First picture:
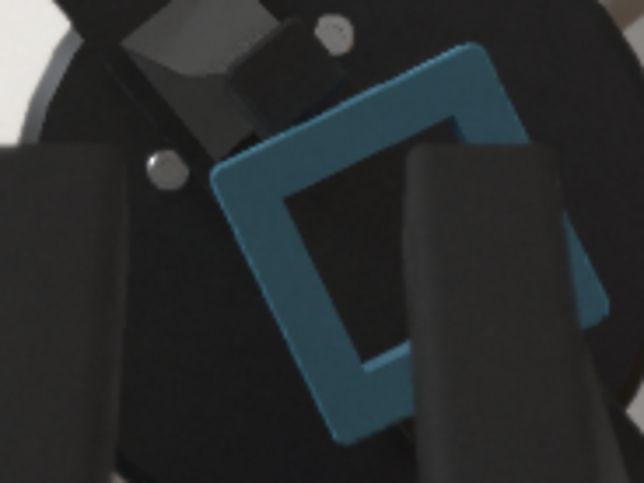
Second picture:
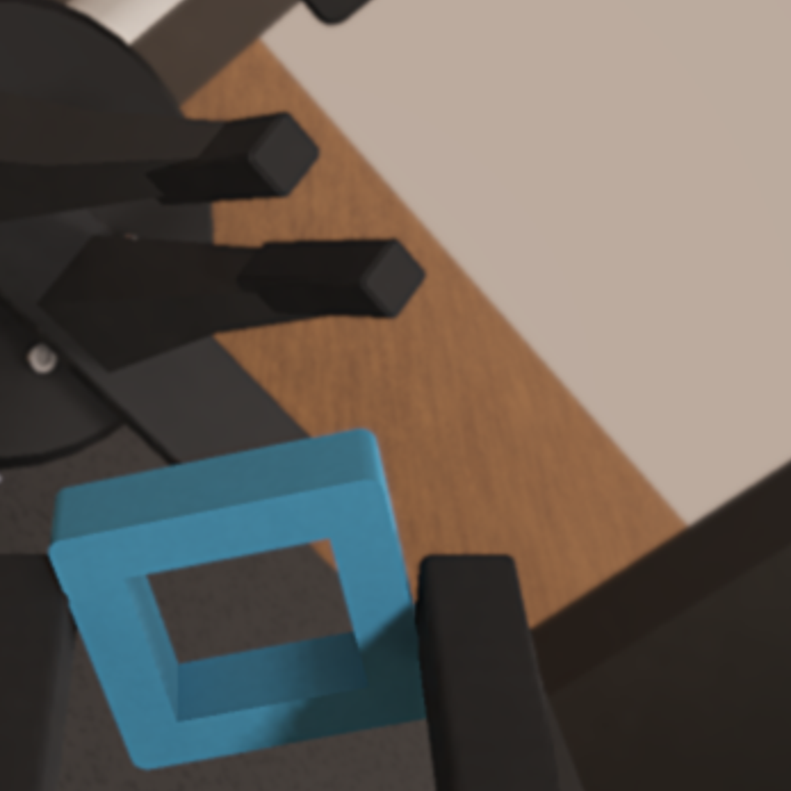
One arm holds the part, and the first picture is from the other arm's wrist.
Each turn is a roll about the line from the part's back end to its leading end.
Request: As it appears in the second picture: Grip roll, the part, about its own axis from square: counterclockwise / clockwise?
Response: Counterclockwise
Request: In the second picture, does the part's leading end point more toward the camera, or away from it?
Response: Away
